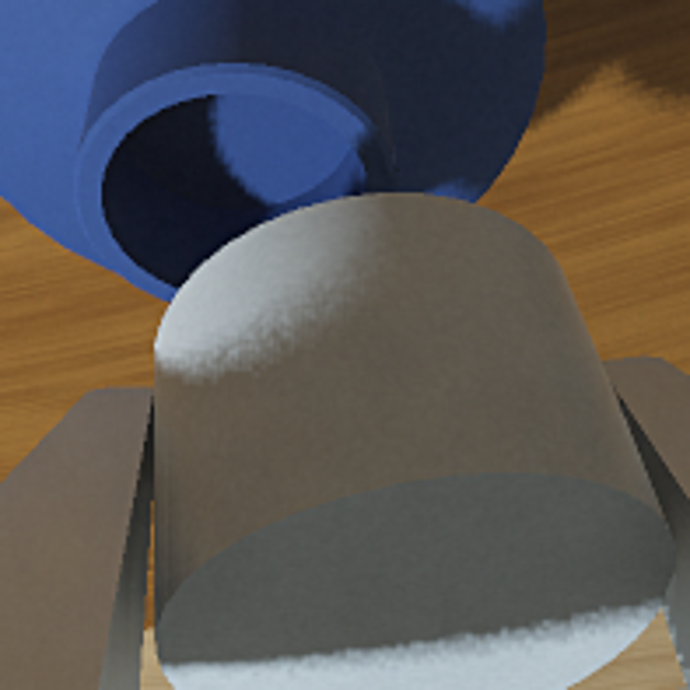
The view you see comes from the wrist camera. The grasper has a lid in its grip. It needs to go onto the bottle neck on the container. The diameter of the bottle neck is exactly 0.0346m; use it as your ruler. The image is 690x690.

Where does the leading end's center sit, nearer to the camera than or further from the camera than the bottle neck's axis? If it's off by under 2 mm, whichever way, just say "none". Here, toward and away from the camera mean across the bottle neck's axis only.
Further
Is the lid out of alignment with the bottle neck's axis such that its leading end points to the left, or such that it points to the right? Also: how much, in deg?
4 deg left
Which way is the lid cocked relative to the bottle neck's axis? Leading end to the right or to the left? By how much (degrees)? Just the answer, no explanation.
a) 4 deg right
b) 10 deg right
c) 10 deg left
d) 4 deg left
d
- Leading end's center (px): (367, 358)
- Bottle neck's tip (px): (235, 204)
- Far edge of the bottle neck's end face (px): (243, 314)
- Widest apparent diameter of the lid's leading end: 424 px
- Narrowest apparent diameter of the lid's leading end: 289 px
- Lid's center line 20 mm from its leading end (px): (401, 529)
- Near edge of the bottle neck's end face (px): (225, 73)
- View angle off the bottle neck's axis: 40 deg
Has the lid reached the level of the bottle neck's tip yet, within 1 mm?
No
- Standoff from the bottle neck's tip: 19.8 mm
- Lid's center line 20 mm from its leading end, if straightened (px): (383, 535)
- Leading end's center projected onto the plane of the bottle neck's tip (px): (354, 221)
